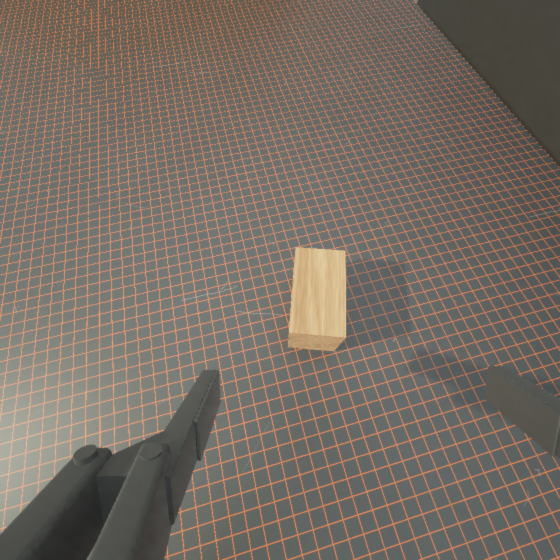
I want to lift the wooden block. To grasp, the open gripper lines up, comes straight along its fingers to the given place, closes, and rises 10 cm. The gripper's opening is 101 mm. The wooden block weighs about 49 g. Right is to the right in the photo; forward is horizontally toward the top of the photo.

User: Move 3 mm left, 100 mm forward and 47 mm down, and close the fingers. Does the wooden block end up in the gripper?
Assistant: No

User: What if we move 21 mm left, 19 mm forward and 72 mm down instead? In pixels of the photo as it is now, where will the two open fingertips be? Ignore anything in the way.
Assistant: [212, 362] and [371, 360]

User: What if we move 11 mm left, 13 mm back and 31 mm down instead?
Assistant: [206, 419] and [425, 416]
